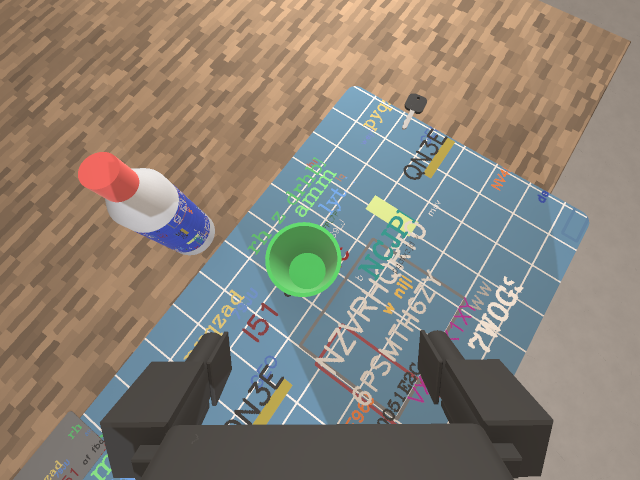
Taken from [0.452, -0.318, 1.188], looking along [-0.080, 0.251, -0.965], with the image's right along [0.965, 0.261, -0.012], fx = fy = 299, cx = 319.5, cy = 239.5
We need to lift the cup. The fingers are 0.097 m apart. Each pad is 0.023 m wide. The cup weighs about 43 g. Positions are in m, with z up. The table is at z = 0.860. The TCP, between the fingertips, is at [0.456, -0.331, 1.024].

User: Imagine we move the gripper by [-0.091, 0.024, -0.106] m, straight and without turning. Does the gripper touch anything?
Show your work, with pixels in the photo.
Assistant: Path of the gripper's tip: [324, 349] to [232, 284]
Height above the table: 0.164 m to 0.058 m
After 0.121 m, a finger hits the cup at [301, 297].
Answer: Yes.

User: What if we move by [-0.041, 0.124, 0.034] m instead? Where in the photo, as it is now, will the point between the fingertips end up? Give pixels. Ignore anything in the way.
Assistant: [310, 89]

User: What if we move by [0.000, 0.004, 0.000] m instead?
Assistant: [326, 342]
